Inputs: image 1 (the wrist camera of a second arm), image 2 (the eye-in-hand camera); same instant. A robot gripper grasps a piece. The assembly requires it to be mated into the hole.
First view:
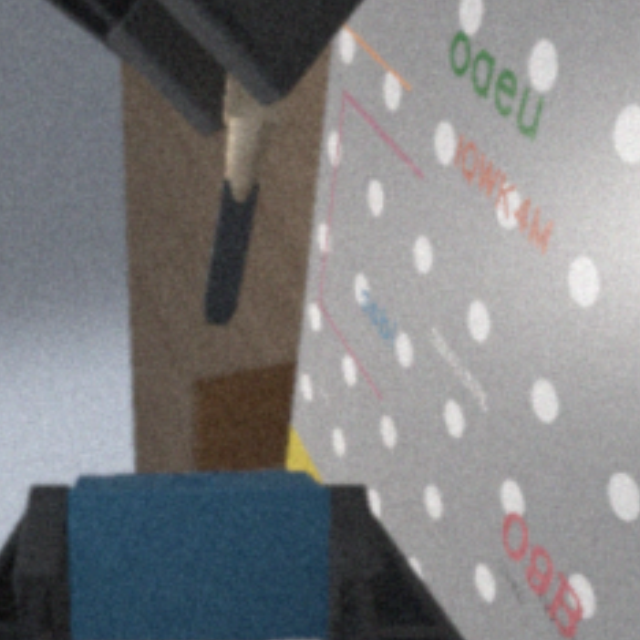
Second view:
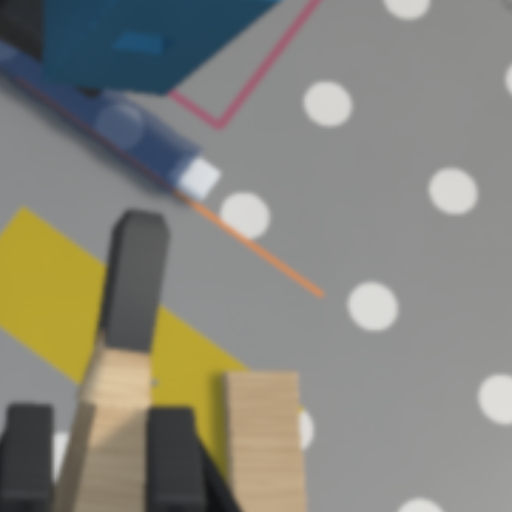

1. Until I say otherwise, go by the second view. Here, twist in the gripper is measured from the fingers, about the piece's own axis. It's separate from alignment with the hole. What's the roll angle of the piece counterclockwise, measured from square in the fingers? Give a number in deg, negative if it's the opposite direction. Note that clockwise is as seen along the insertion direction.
-20.0
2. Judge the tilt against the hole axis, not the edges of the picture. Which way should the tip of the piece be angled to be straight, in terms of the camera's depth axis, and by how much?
Away from the camera, 8.1°
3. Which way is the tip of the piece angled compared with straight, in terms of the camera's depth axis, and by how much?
Toward the camera, 8.1°
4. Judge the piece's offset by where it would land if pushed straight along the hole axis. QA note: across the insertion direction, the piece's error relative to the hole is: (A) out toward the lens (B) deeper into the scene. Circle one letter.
B
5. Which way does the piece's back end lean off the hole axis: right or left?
Left
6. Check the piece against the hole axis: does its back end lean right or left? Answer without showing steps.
Left
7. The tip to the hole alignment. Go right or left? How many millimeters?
0.4 mm left
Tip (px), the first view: x=215, y=324
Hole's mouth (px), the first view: x=192, y=482
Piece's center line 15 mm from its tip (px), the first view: x=237, y=203
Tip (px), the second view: x=144, y=211
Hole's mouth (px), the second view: x=144, y=43
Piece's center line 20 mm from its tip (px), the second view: x=118, y=370
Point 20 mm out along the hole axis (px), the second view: x=141, y=204
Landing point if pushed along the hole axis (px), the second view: x=146, y=55
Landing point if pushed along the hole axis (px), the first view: x=216, y=479
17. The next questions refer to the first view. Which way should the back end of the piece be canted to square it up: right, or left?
It should be canted left.
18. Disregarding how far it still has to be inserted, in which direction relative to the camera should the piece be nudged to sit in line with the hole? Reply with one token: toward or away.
toward
